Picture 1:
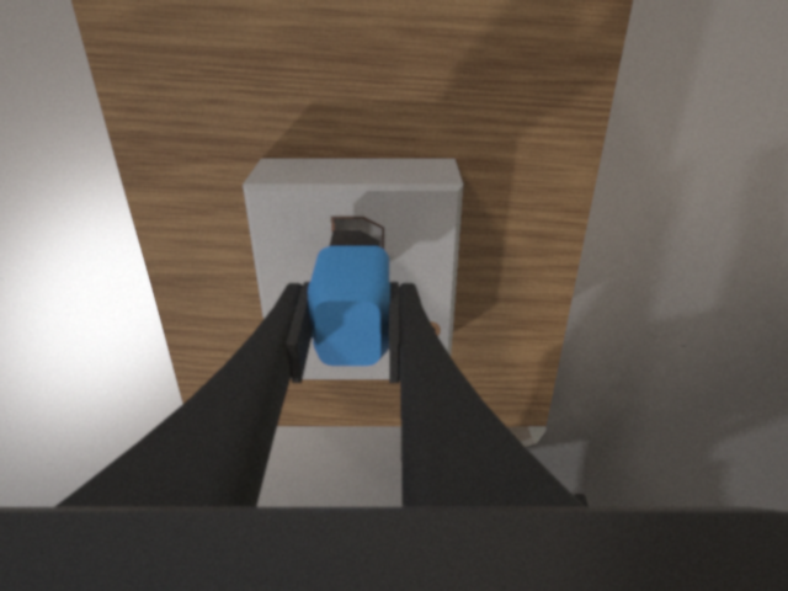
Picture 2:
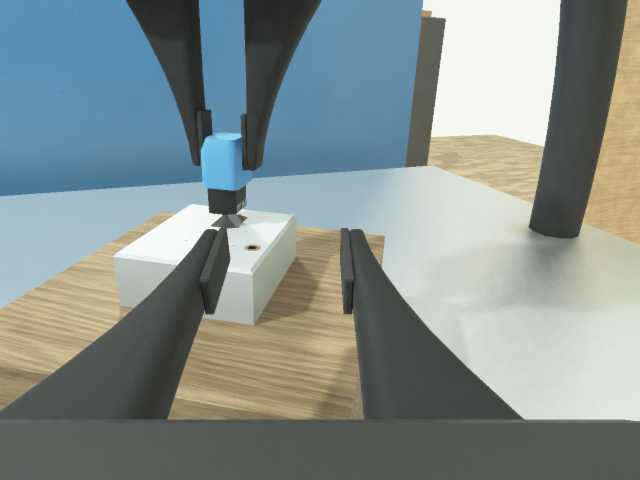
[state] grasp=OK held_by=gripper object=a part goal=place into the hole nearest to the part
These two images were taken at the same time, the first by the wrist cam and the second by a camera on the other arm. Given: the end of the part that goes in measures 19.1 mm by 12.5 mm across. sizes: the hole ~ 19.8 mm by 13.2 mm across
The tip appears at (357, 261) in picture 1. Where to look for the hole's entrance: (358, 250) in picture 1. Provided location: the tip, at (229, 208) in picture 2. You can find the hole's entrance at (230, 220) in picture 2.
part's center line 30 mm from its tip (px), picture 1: (349, 322)
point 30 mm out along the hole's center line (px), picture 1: (351, 307)
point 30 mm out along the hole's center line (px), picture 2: (227, 160)
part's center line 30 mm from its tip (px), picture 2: (226, 146)
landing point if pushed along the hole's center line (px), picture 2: (229, 221)
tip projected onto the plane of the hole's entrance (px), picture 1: (358, 251)
